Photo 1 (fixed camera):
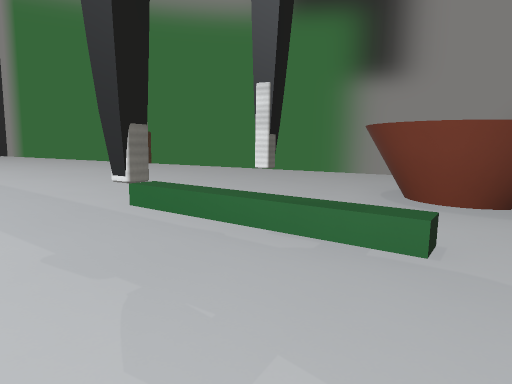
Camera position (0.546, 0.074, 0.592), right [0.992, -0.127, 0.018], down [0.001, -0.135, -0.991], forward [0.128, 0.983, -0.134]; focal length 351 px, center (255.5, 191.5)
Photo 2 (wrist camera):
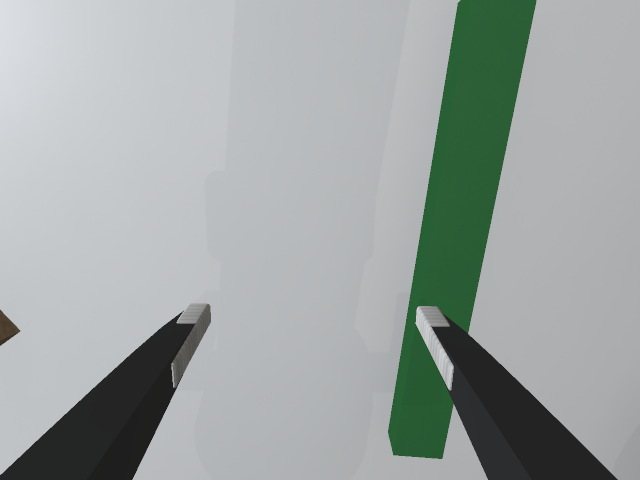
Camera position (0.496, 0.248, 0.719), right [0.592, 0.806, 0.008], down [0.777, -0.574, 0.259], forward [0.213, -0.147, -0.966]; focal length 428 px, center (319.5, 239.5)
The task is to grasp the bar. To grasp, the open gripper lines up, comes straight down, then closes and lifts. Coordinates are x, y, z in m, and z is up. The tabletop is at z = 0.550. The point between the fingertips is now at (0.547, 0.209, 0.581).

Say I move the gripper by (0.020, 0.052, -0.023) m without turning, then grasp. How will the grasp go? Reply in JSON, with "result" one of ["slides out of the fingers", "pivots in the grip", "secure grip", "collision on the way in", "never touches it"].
{"result": "secure grip"}

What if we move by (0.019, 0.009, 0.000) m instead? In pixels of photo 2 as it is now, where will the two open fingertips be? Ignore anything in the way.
(265, 337) and (466, 339)

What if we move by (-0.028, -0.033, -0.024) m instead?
(117, 279) and (296, 281)
